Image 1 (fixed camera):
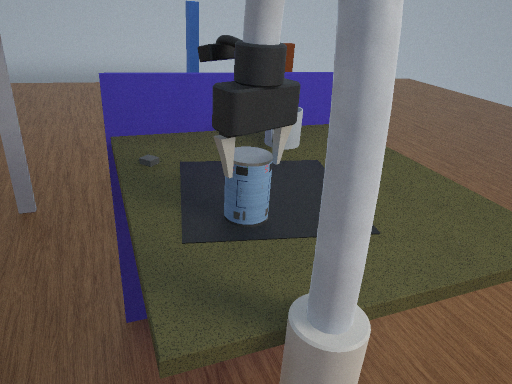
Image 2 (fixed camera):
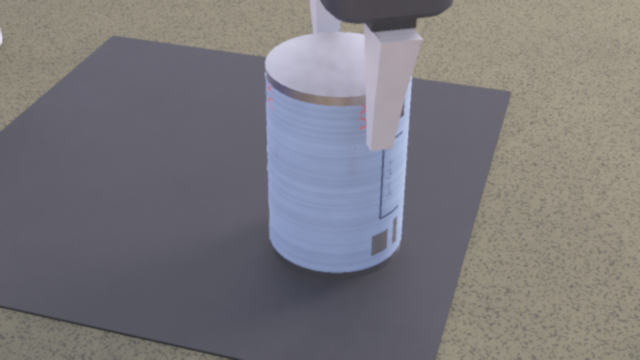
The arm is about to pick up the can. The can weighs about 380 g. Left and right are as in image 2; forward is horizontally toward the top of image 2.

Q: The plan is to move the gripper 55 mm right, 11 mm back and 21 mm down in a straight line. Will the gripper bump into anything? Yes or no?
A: No
